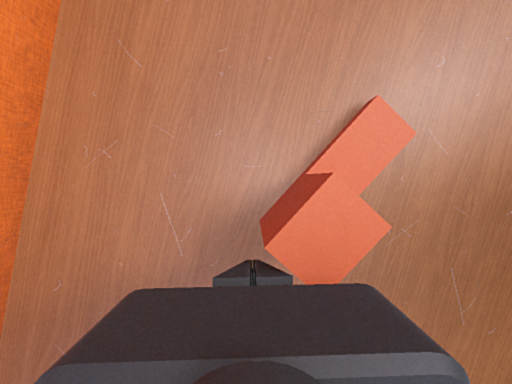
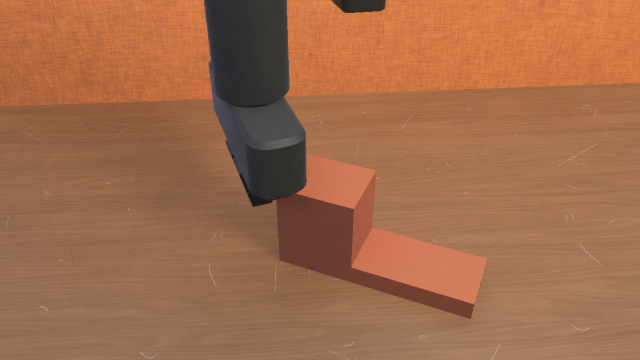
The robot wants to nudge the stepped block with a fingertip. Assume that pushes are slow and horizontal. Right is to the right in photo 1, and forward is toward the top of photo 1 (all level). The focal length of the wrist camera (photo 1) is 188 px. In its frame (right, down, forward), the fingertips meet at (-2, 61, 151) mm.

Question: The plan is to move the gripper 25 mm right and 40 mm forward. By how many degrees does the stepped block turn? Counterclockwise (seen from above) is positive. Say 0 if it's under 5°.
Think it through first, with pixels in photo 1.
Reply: The push goes from (252, 268) to (284, 219).
In photo 1, it goes mostly up.
The center of mass is at (322, 203).
The push's line passes left of the center of mass.
Pushing up, left of the center of mass, turns it clockwise.
Answer: -11

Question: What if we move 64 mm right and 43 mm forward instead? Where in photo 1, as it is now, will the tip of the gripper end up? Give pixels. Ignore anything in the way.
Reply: (333, 215)

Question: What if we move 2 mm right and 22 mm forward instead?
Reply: (255, 241)

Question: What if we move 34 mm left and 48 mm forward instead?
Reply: (208, 209)

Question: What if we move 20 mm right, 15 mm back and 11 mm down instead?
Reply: (275, 278)

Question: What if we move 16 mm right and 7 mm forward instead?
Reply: (273, 260)
